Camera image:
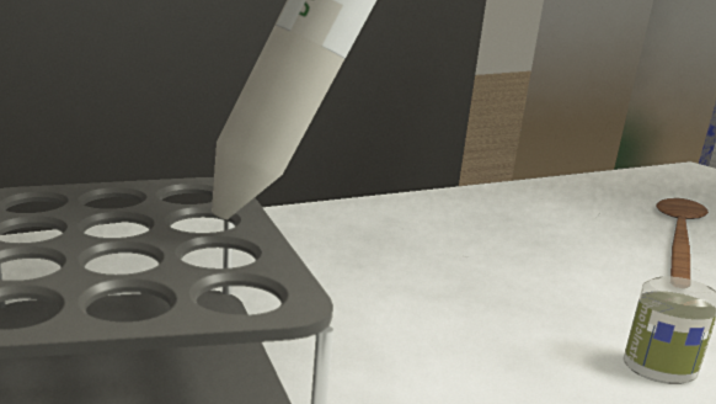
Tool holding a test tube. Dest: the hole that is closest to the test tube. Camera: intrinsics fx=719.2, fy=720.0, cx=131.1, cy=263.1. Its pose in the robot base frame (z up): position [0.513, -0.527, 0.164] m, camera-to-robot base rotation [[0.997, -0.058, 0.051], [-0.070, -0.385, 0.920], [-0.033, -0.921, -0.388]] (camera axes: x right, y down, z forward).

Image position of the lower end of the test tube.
[219, 215]
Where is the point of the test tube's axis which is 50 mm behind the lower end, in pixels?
[284, 89]
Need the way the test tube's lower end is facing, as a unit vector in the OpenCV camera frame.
[-0.41, 0.85, 0.32]
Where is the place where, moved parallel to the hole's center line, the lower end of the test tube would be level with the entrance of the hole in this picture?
[219, 242]
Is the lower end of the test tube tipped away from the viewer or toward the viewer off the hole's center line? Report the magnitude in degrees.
Toward, 5°
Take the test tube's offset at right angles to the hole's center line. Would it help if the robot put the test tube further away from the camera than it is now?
No
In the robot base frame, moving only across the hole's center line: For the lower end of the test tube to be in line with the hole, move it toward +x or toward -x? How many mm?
-x, 1.9 mm
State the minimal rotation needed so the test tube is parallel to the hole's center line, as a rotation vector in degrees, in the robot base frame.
[0, -26, 0]
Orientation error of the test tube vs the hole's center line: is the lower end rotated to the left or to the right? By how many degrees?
Left, 26°
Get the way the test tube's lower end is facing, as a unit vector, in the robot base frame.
[-0.45, 0.00, -0.90]
